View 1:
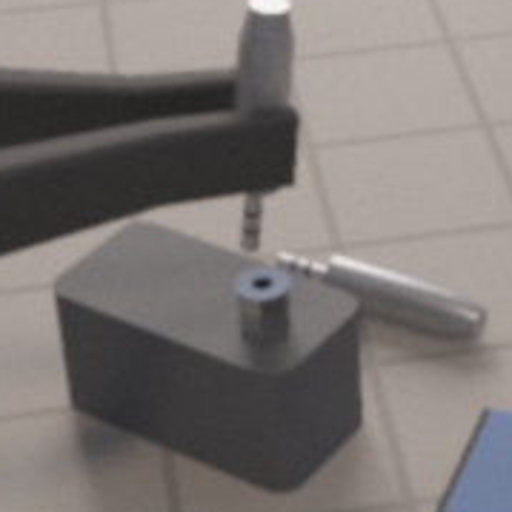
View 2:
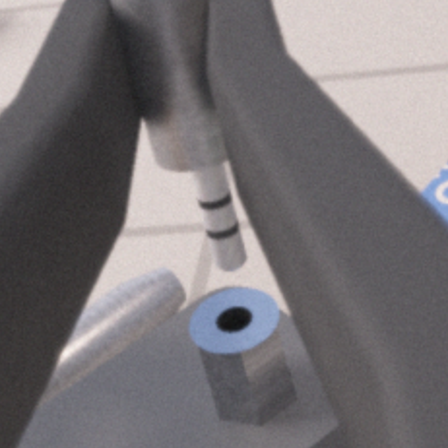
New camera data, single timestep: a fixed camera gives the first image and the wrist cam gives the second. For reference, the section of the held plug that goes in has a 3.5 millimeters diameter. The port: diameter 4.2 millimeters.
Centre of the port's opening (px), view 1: [262, 283]
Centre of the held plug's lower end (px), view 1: [249, 249]
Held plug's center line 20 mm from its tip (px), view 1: [257, 153]
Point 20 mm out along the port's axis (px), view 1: [255, 193]
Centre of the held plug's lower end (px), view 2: [232, 265]
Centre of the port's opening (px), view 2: [234, 319]
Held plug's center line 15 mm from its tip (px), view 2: [199, 138]
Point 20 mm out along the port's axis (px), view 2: [193, 174]
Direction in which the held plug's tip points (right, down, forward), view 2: [0.22, 0.92, 0.33]
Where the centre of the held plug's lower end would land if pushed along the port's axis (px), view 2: [250, 331]
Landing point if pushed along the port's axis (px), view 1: [253, 291]
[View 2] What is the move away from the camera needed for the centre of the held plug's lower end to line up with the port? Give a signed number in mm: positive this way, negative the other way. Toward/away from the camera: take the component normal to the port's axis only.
2
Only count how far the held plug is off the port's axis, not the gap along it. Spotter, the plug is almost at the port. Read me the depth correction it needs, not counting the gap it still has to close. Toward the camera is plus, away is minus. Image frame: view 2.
-2 mm
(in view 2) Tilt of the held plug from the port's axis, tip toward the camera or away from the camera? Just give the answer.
Toward
